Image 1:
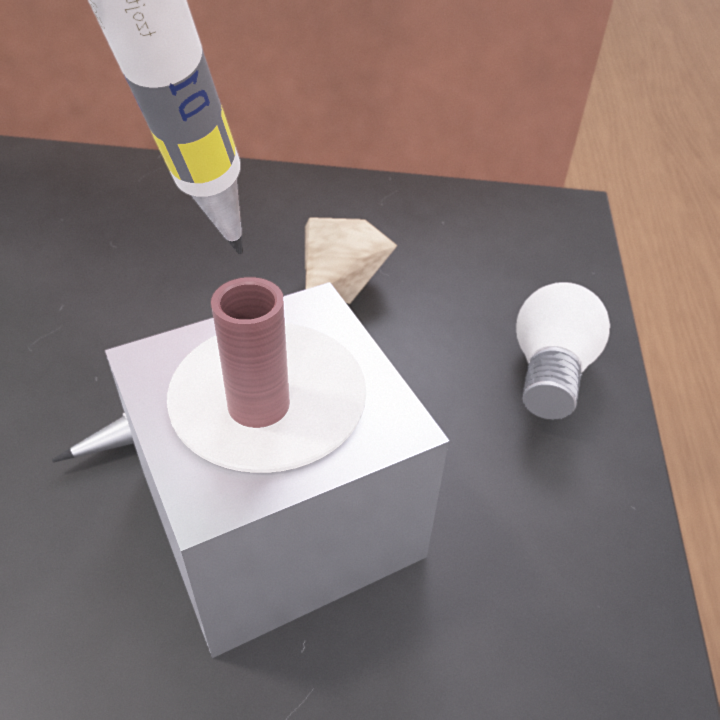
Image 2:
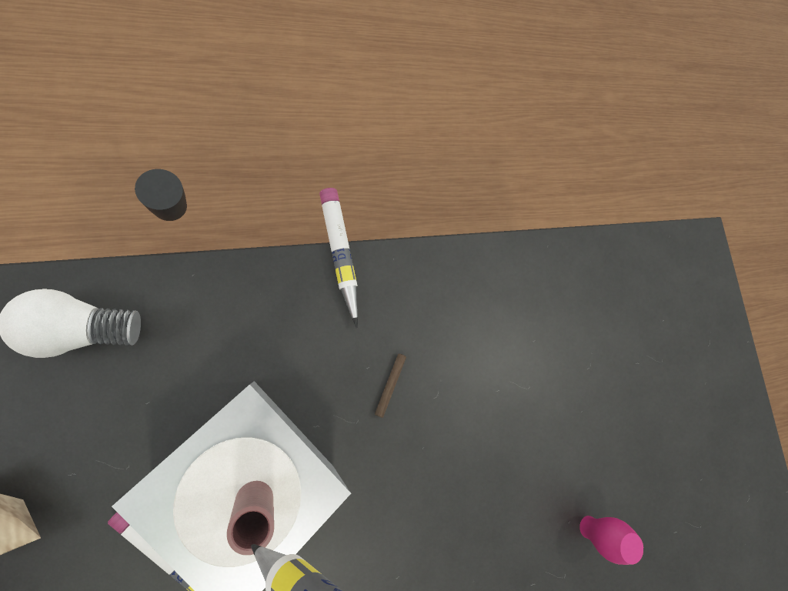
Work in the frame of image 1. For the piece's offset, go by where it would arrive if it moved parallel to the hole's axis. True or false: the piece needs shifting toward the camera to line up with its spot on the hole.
False
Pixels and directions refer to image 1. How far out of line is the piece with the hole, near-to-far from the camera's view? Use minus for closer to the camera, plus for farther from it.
-1.6 mm
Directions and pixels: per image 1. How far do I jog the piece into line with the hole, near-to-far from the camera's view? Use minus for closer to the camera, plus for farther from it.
+1.6 mm
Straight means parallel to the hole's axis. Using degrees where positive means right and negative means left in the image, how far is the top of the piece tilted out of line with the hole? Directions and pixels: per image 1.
-9°
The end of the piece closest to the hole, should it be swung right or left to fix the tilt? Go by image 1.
It should be swung left.
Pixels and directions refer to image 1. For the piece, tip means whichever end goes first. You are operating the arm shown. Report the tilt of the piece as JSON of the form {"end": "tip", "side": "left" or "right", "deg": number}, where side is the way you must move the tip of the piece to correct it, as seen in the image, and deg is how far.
{"end": "tip", "side": "left", "deg": 9}
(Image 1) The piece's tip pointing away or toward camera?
away
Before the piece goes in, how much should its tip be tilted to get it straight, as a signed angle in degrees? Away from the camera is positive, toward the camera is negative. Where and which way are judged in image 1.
-19°
